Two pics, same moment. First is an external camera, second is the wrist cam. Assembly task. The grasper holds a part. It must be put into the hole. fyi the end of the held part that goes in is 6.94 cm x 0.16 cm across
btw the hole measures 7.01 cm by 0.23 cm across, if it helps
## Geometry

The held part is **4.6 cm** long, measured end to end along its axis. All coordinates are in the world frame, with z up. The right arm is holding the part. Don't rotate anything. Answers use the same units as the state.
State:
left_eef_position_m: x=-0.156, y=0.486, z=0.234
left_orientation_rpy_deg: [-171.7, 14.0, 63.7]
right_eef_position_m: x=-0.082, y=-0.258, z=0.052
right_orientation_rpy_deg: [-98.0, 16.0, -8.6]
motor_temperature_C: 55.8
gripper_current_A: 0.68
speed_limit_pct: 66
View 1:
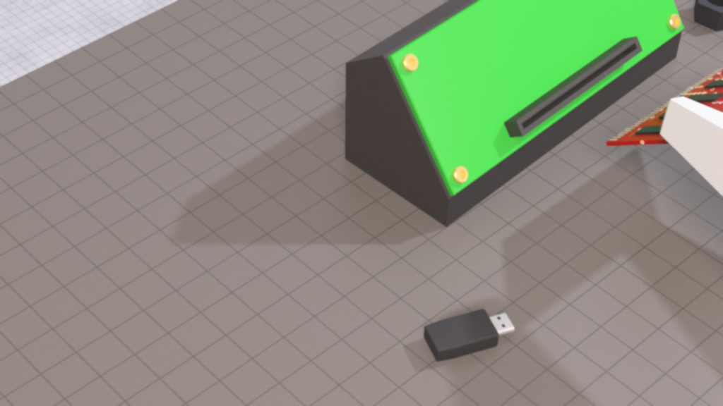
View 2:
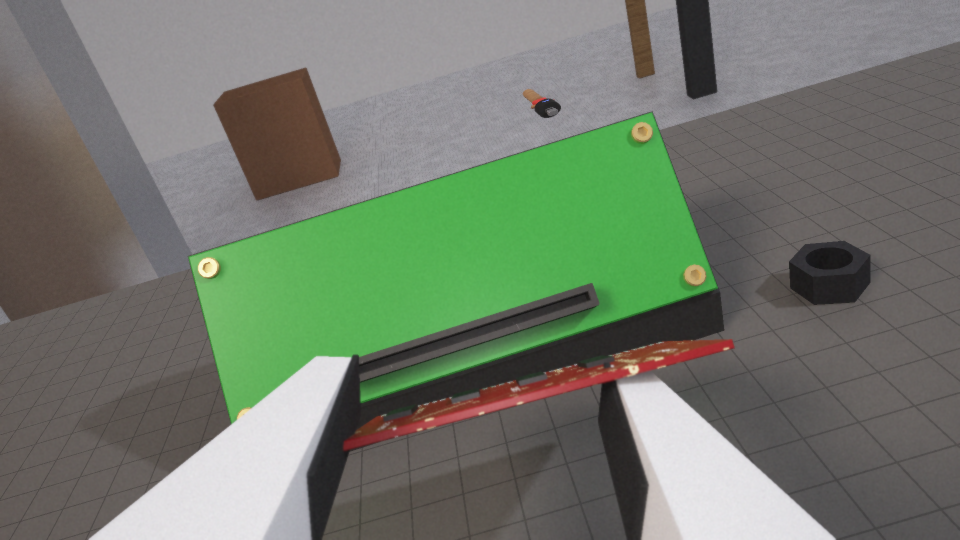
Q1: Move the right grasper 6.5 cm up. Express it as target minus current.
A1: x=0.000, y=0.000, z=0.065

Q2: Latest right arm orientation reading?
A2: [-98.0, 16.0, -8.6]
